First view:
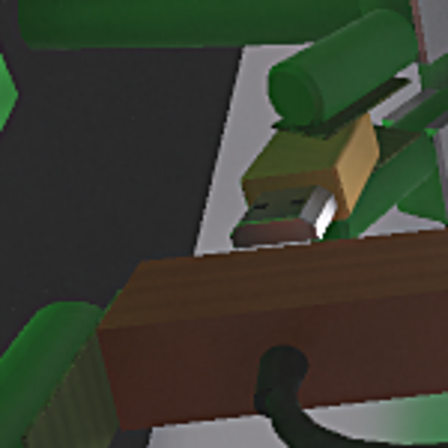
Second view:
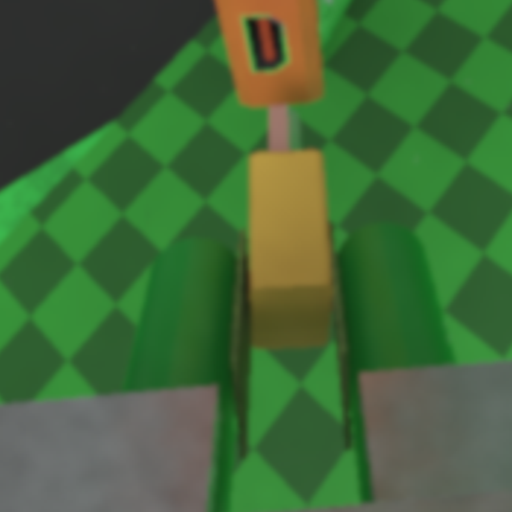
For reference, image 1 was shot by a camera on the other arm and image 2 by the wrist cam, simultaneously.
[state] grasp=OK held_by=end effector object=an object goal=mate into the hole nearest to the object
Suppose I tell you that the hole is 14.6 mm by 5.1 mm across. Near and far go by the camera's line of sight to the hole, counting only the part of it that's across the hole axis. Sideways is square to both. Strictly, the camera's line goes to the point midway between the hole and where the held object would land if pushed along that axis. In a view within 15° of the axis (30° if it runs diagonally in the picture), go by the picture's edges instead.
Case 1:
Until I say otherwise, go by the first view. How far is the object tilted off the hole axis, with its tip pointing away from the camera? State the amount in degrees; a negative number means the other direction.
+5
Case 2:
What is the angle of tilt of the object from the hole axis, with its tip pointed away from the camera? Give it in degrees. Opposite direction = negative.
+5
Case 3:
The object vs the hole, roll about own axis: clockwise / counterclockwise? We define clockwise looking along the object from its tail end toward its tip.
clockwise
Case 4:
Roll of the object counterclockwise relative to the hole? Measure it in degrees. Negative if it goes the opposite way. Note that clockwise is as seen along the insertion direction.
-6
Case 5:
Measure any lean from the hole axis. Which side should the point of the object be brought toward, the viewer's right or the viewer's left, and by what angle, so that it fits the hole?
The viewer's right, 7°
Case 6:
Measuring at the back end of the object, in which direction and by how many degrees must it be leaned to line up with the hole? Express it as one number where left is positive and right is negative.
+7°
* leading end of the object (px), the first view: (272, 233)
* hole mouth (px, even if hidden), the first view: (310, 283)
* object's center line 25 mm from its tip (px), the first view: (324, 149)
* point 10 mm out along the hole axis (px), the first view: (323, 241)
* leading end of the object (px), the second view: (283, 133)
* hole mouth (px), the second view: (266, 44)
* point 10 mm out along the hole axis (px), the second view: (267, 100)
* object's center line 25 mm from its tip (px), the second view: (290, 289)
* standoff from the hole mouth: 11.3 mm
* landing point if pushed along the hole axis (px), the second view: (281, 70)
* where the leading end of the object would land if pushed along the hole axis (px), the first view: (252, 279)
